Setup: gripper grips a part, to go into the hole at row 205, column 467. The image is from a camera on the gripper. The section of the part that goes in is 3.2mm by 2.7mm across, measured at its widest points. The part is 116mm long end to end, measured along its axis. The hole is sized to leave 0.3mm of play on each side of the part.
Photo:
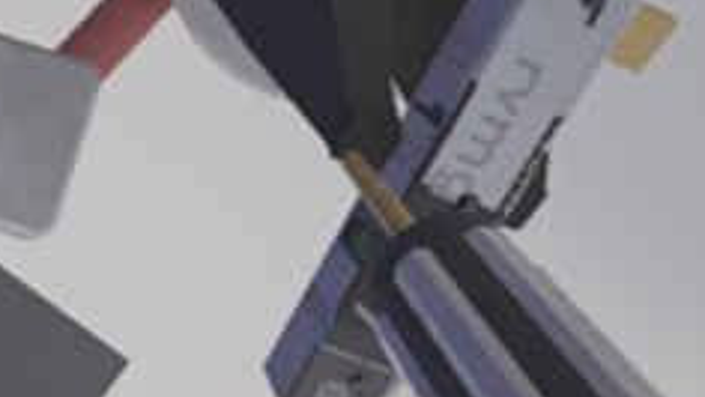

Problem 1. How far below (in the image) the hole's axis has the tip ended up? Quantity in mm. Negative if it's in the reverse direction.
-6.4
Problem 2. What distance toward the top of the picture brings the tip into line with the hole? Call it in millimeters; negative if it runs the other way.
-6.4
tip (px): x=352, y=161
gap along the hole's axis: 2.7 mm
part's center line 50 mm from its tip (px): x=460, y=306
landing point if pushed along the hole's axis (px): x=347, y=156
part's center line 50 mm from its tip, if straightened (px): x=463, y=292
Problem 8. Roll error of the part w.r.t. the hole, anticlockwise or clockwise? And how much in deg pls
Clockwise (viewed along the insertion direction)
Can't tell exactly from this view: somewhere between 3° clockwise and 28° anticlockwise. A closer look or another angle would help.
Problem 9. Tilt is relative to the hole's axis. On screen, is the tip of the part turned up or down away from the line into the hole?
up
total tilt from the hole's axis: 2°
